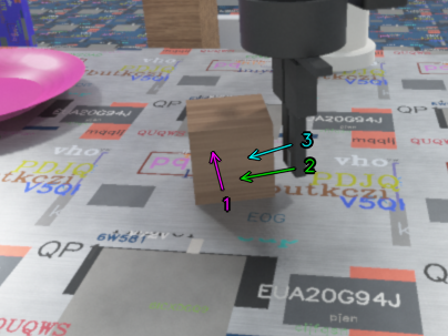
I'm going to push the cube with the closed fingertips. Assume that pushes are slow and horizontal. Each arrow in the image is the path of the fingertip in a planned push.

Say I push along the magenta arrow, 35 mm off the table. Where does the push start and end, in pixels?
From [222, 189] to [213, 152]

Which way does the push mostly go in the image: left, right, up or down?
up

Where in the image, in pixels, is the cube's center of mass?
[229, 147]

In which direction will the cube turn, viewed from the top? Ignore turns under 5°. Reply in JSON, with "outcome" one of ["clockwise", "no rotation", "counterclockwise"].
{"outcome": "clockwise"}
